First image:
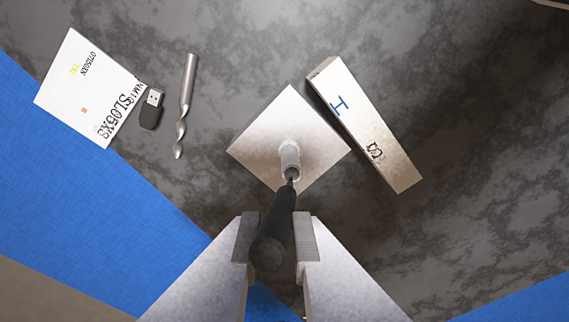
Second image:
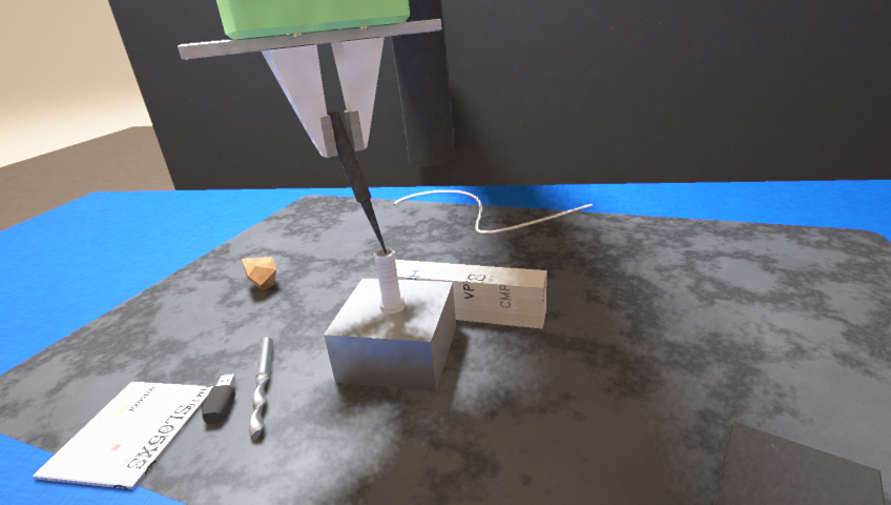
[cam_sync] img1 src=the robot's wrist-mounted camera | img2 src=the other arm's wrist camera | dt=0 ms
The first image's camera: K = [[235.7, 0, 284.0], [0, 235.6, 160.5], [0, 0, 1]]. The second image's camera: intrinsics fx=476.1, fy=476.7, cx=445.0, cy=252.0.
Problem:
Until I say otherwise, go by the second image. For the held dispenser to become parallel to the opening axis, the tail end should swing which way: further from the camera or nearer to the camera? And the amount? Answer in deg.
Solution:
Nearer, 12°

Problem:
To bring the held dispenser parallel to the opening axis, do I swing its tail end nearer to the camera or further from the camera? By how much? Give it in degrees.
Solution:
Nearer, 12°

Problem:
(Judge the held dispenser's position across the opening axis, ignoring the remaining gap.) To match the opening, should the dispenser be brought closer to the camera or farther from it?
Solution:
Farther

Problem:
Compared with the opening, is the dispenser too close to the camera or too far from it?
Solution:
Too close

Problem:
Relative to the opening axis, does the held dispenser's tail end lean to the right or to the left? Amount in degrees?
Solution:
Left, 13°

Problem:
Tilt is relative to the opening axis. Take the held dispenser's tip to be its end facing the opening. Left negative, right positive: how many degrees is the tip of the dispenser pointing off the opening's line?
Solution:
13°
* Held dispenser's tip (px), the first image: (291, 178)
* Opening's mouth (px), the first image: (291, 174)
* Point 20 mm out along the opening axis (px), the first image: (293, 191)
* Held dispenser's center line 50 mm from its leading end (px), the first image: (283, 205)
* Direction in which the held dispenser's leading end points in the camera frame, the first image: [0.10, -0.14, 0.99]
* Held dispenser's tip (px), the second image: (386, 253)
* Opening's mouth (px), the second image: (384, 252)
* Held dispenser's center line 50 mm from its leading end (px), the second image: (355, 175)
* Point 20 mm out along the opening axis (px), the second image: (379, 222)
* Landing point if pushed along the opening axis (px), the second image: (386, 254)
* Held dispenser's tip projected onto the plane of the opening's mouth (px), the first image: (291, 178)
